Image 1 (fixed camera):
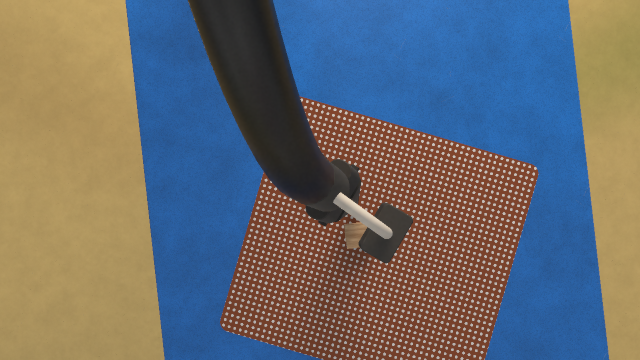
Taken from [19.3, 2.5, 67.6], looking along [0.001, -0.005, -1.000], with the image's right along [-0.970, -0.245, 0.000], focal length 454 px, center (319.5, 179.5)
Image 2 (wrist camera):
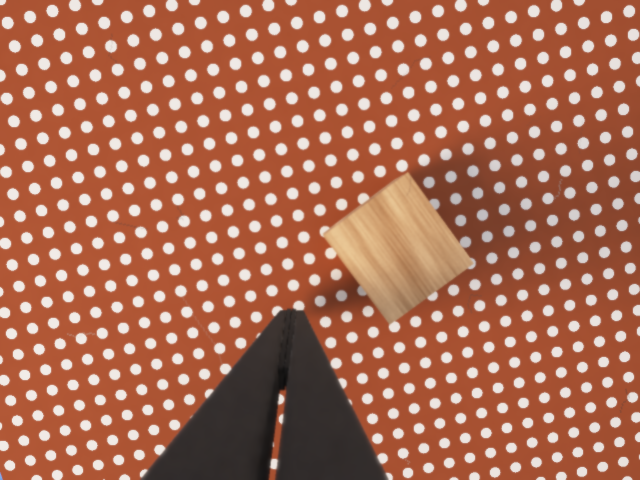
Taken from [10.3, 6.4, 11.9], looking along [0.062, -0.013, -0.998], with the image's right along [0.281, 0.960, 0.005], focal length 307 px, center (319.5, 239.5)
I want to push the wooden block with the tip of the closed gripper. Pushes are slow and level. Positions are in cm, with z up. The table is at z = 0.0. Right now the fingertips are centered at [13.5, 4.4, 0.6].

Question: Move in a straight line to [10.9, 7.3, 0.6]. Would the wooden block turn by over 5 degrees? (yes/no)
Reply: yes

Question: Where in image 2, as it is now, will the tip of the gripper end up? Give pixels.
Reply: [348, 229]

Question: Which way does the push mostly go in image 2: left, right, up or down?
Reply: up

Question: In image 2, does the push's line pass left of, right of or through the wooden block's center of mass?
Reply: Left of it
